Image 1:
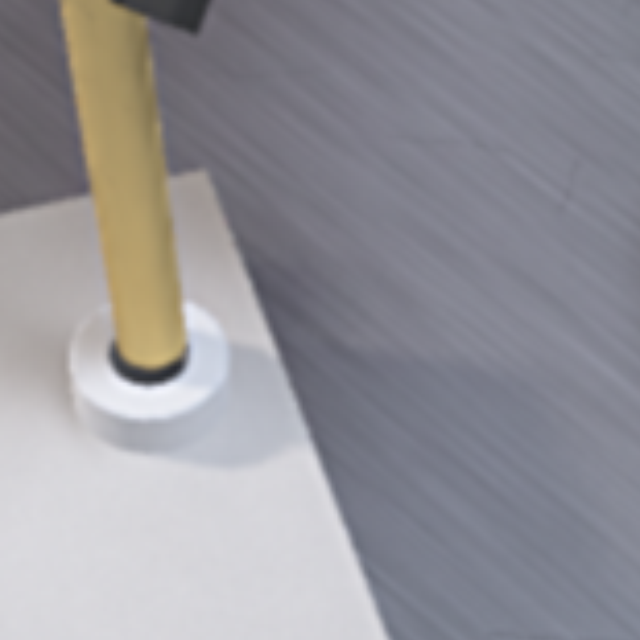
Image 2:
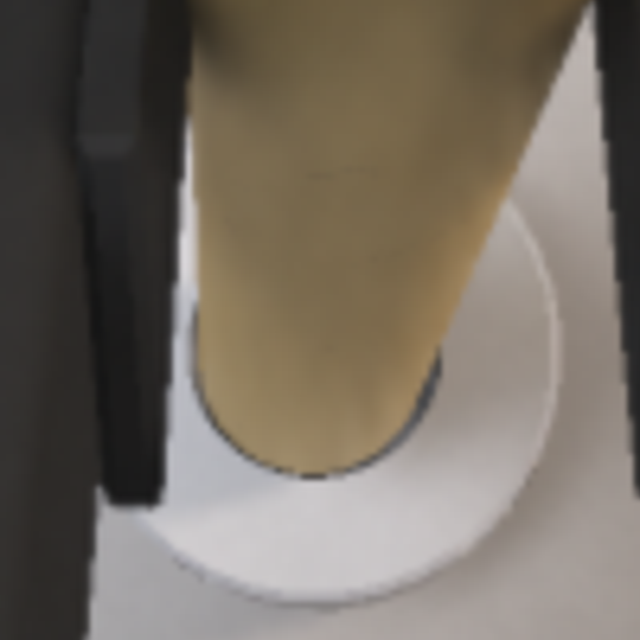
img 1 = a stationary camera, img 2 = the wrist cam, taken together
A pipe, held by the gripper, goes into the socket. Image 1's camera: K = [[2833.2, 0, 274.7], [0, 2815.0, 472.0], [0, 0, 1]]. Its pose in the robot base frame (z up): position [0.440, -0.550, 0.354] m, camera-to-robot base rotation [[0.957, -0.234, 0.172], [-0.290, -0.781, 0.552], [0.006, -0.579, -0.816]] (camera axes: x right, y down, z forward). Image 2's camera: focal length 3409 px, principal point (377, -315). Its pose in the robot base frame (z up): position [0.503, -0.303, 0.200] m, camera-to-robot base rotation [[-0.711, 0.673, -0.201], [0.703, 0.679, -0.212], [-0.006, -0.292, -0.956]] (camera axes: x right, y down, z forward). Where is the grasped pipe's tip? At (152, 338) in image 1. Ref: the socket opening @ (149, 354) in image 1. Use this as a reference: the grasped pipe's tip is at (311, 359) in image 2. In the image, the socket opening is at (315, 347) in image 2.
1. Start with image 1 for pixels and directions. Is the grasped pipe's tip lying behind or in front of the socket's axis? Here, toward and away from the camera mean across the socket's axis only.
behind

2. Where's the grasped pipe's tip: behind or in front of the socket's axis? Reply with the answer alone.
behind

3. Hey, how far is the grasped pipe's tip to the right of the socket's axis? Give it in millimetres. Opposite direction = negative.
0.5

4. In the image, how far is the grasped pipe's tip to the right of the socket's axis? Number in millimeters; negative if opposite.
0.5

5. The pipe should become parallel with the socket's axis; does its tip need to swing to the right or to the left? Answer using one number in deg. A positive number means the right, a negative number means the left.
-3
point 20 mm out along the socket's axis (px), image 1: (144, 261)
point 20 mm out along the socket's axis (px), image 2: (302, 292)
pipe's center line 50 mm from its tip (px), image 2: (355, 126)
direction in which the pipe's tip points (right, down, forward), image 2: [-0.04, 0.32, 0.95]
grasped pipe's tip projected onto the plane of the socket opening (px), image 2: (313, 365)
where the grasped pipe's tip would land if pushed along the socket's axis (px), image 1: (152, 350)

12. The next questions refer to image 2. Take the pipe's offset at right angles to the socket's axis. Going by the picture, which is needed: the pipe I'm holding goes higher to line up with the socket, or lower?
higher

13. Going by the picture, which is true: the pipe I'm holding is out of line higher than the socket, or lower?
lower
